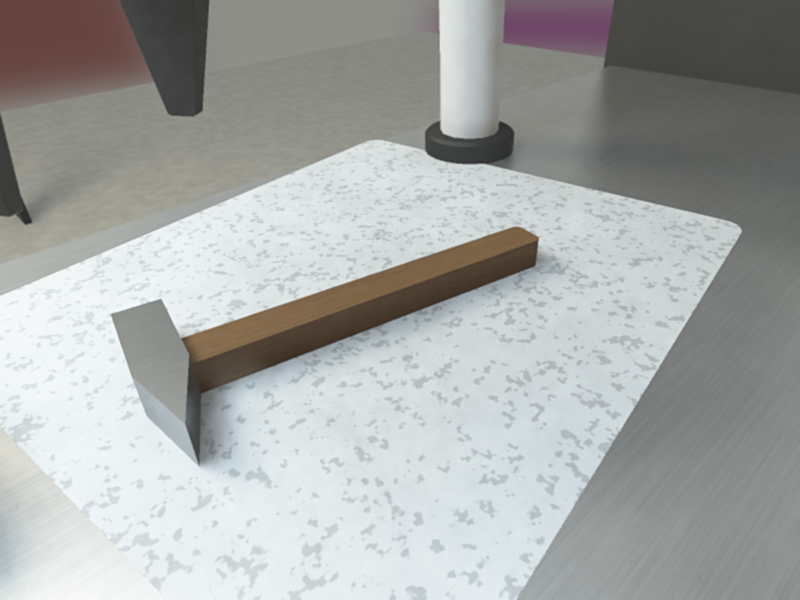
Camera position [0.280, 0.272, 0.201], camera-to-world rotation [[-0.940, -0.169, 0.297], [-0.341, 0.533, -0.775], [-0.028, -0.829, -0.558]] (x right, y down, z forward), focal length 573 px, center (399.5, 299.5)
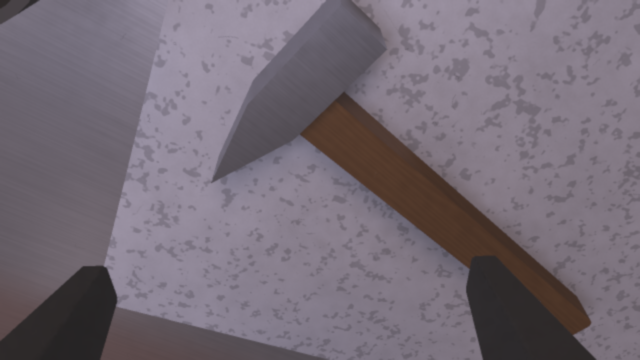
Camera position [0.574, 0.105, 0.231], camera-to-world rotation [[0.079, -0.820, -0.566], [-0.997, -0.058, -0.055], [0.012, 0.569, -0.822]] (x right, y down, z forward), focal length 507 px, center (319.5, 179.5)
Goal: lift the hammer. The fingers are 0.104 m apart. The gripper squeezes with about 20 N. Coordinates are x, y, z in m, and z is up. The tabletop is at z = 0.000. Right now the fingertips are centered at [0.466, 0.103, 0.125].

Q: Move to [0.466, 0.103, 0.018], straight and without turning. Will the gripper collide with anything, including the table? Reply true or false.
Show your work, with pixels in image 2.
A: Path of the gripper's tip: [290, 277] to [298, 109]
Height above the table: 0.125 m to 0.018 m
Nothing is in the way.
Answer: false

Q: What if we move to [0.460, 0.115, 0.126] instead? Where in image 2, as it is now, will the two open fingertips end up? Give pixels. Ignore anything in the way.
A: [74, 295] and [424, 286]

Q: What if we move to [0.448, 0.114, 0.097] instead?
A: [115, 258] and [405, 250]
